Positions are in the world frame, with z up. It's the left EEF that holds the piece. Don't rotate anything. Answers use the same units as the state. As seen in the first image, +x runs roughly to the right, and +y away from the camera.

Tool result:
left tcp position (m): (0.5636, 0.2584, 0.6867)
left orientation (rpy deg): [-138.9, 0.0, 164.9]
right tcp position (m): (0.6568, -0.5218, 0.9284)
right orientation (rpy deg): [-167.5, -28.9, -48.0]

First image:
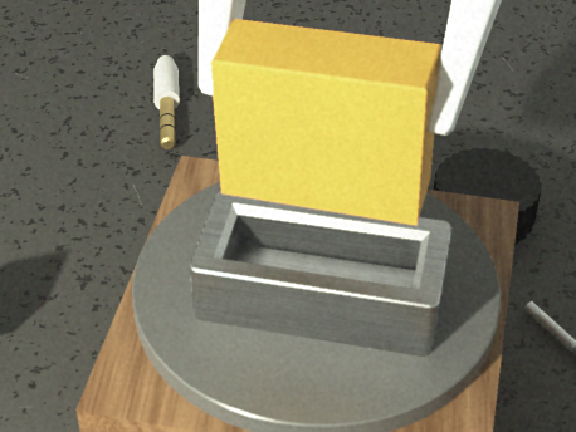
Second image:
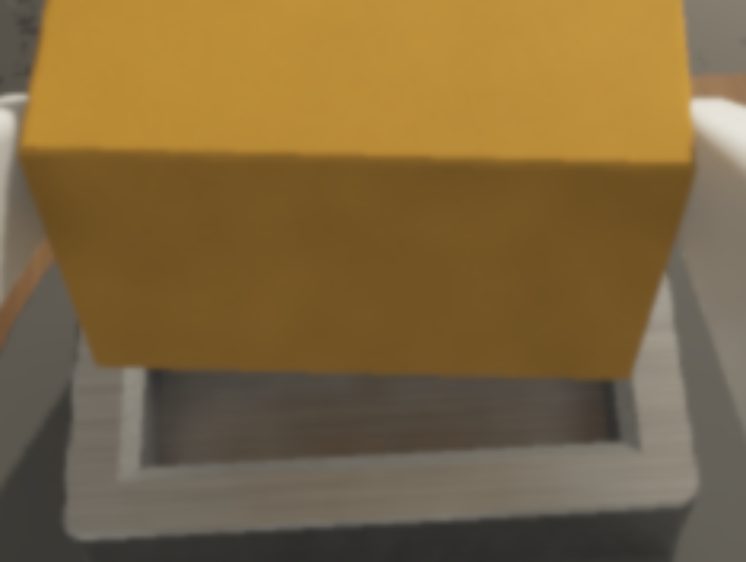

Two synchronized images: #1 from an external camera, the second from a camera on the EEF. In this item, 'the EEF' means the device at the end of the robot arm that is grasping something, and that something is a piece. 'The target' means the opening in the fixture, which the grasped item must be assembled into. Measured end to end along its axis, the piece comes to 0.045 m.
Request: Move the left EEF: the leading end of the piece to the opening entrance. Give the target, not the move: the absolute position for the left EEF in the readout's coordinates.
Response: (0.5634, 0.2586, 0.6646)
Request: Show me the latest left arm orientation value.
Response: [-138.9, 0.0, 164.9]
